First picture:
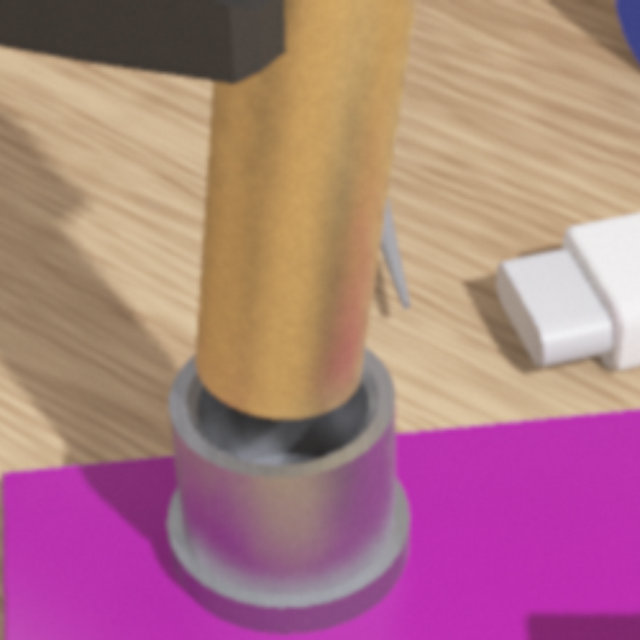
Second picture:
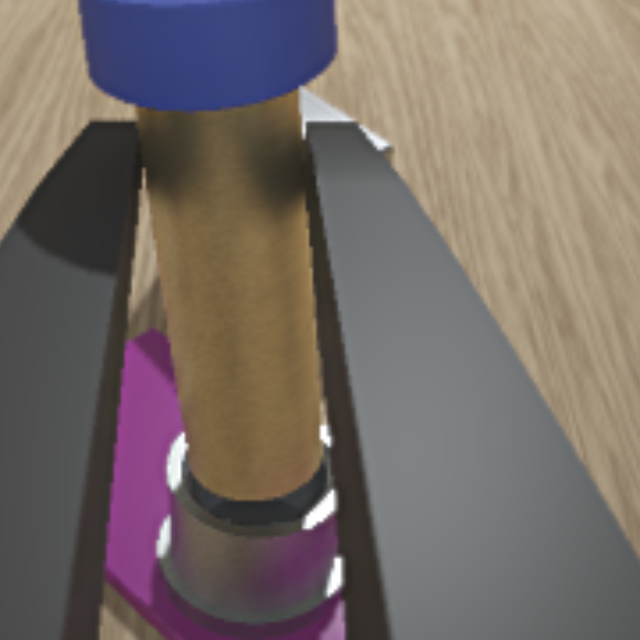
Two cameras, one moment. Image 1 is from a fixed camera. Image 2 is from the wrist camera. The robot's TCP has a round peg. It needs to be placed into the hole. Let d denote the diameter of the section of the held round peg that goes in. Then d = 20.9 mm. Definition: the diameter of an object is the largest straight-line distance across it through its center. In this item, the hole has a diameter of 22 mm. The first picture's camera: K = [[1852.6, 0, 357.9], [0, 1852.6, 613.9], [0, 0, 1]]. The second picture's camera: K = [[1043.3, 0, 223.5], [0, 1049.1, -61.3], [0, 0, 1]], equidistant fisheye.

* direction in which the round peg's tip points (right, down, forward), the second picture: [0.09, 0.95, 0.28]
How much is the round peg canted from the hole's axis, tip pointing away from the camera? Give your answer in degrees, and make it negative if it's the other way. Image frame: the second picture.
-4
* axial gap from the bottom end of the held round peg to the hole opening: 5 mm
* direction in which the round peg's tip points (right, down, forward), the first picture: [-0.11, 0.68, 0.72]
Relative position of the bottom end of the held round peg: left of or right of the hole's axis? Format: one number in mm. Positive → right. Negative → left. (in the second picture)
-1
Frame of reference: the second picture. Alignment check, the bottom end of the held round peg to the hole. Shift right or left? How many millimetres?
right, 1 mm
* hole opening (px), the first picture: (282, 397)
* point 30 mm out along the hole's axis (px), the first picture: (272, 203)
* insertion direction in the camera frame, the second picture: [-0.01, 0.94, 0.35]
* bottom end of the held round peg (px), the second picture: (255, 452)
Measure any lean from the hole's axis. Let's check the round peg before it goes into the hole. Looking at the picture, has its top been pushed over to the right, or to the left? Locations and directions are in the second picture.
Left
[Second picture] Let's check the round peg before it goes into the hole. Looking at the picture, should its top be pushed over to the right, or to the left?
Right
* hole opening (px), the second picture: (258, 467)
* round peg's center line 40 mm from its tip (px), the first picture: (308, 79)
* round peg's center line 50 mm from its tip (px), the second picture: (225, 179)
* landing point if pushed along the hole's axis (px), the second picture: (254, 471)
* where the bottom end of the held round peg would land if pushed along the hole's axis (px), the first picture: (280, 391)
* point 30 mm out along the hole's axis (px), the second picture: (266, 331)
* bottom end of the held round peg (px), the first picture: (278, 363)
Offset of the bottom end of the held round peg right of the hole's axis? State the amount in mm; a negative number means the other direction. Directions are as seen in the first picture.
0
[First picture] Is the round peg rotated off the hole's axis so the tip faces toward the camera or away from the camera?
toward
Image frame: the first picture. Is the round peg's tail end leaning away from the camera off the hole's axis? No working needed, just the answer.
yes
